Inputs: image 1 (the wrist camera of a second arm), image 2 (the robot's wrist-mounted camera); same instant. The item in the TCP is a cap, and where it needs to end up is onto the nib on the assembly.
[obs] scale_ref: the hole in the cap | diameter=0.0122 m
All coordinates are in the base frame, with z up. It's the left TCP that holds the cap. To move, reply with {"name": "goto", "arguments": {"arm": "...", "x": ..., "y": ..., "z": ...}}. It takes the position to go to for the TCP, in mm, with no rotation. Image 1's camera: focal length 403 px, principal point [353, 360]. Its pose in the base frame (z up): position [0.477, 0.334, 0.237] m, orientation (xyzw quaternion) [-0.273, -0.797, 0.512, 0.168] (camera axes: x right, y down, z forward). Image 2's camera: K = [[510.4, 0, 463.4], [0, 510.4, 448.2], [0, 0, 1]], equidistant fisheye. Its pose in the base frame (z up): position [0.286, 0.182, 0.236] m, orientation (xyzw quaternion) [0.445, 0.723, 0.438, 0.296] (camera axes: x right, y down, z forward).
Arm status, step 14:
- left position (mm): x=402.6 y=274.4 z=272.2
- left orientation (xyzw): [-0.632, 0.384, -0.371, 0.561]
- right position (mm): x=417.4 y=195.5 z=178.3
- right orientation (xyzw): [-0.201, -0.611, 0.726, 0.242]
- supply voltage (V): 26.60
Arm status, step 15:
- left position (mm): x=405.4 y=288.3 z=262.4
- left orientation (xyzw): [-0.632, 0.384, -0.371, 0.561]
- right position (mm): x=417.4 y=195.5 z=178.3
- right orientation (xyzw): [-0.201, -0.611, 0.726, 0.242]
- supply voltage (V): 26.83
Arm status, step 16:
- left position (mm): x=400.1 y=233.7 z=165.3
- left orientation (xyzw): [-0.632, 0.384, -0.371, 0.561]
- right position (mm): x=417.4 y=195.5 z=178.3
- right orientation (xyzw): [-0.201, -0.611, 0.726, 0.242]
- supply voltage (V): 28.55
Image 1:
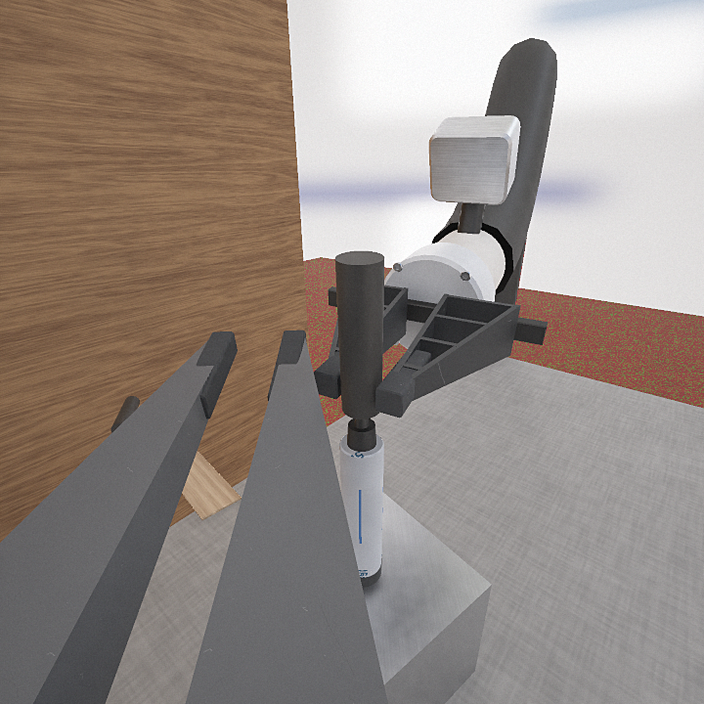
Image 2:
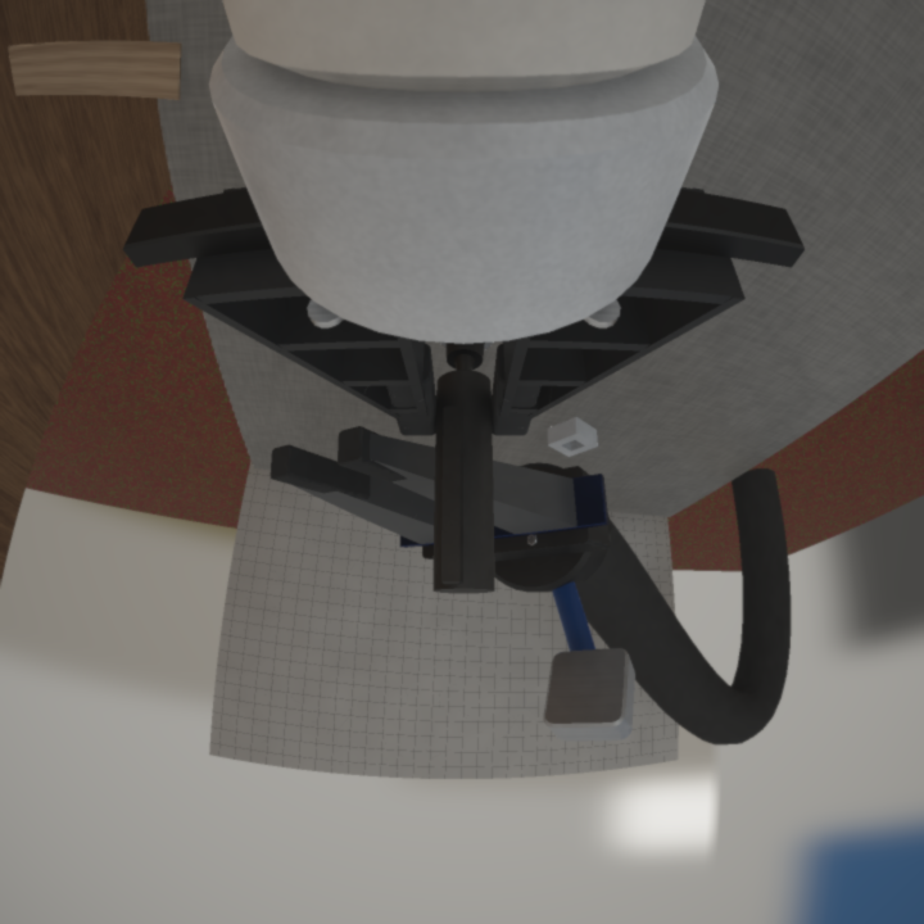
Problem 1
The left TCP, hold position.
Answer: {"name": "goto", "arguments": {"arm": "left", "x": 400.1, "y": 233.7, "z": 165.3}}
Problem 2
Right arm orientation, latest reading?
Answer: [-0.201, -0.611, 0.726, 0.242]
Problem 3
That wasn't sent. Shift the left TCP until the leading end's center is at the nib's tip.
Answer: {"name": "goto", "arguments": {"arm": "left", "x": 400.1, "y": 233.6, "z": 163.3}}
